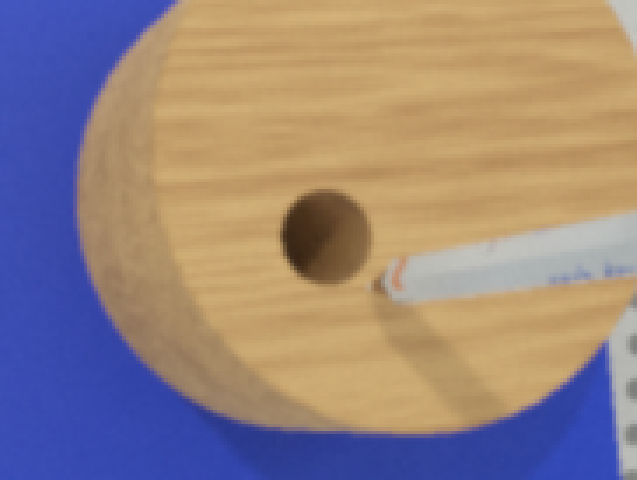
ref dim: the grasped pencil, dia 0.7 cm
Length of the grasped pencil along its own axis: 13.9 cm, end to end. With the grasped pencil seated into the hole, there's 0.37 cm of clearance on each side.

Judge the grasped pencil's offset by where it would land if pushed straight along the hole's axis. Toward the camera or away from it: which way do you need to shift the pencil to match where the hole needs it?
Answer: Toward
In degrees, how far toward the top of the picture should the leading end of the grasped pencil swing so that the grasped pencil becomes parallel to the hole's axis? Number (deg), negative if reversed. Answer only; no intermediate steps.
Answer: -1
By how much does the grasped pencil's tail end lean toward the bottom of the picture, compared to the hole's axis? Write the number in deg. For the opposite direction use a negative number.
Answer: 1
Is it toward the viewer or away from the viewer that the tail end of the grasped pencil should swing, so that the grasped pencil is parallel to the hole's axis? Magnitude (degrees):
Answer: 1 degree away
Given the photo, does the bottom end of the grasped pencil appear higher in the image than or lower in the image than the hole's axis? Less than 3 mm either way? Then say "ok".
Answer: lower
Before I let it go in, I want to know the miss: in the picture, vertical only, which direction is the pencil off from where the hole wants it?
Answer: Down
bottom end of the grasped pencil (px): (369, 287)
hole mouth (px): (326, 237)
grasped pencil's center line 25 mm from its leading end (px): (432, 276)
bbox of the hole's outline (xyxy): [280, 189, 372, 286]
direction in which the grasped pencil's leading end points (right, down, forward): [-0.30, -0.01, 0.96]
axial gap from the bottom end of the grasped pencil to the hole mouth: 1 mm
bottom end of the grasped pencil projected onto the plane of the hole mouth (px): (366, 287)
